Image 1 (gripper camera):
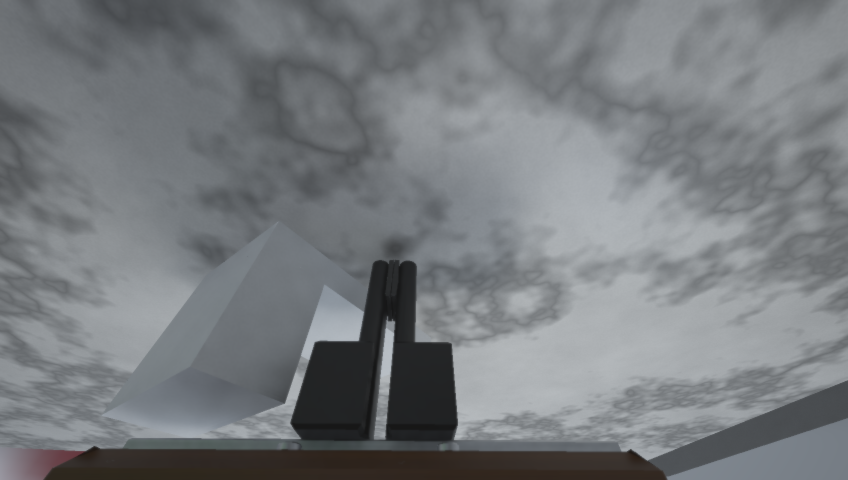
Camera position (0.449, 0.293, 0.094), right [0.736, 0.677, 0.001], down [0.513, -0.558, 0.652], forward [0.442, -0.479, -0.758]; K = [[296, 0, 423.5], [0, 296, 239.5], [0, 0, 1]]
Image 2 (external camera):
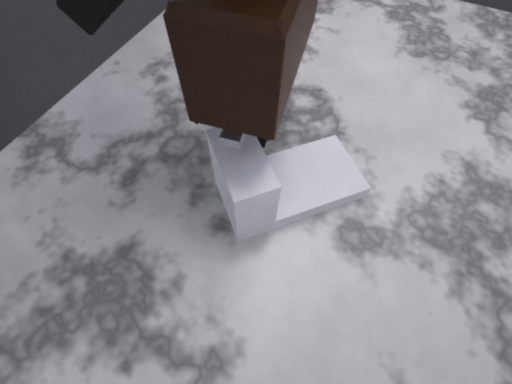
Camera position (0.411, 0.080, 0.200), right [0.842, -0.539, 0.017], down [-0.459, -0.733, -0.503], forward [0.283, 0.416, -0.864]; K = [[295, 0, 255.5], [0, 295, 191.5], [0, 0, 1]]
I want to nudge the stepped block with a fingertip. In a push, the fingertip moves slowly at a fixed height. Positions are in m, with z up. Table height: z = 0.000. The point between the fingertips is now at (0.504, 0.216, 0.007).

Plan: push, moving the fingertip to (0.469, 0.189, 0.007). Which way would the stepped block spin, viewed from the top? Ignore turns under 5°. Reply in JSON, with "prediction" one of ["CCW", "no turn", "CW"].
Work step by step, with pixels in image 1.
The push goes from (395, 273) to (290, 266).
In image 1, it goes mostly left.
The center of mass is at (288, 329). Projected to the push's height, it's at (298, 303).
The push's line passes above the center of mass.
Pushing left, above the center of mass, turns it counterclockwise.
Answer: {"prediction": "CCW"}
